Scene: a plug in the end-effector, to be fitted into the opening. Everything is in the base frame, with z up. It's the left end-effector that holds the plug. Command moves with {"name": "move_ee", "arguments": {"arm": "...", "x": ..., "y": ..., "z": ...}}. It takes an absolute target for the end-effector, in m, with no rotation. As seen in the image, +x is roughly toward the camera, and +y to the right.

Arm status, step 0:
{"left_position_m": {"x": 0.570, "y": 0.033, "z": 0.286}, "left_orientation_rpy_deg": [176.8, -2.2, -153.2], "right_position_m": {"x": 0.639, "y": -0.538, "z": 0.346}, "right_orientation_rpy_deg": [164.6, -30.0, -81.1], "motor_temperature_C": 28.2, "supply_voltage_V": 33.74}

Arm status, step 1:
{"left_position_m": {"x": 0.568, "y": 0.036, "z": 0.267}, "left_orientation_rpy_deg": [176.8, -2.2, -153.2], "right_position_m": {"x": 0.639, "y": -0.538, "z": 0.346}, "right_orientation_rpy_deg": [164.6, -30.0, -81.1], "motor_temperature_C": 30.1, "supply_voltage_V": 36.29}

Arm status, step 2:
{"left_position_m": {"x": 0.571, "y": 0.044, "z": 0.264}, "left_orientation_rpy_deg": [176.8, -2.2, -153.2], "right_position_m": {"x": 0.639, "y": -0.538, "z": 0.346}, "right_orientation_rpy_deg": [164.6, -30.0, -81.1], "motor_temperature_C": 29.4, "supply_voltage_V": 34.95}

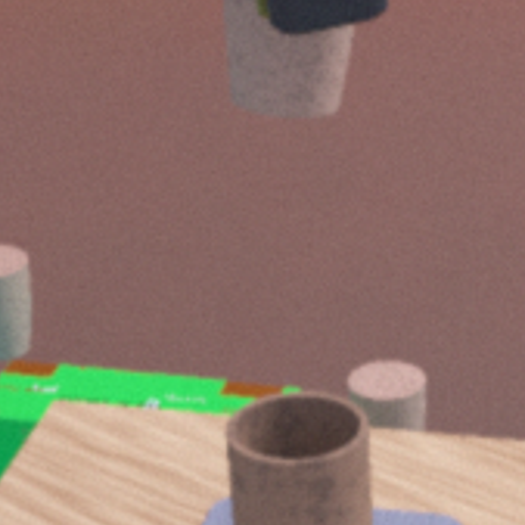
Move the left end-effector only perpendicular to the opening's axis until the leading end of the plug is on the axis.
{"name": "move_ee", "arguments": {"arm": "left", "x": 0.567, "y": 0.042, "z": 0.264}}

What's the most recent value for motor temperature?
29.4 C

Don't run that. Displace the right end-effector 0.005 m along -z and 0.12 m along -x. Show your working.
Now at {"x": 0.639, "y": -0.538, "z": 0.346}
Move by {"x": -0.120, "y": 0.000, "z": -0.005}
x: 0.639 - 0.120 = 0.519
y: -0.538 + 0.000 = -0.538
z: 0.346 - 0.005 = 0.341
So: {"name": "move_ee", "arguments": {"arm": "right", "x": 0.519, "y": -0.538, "z": 0.341}}
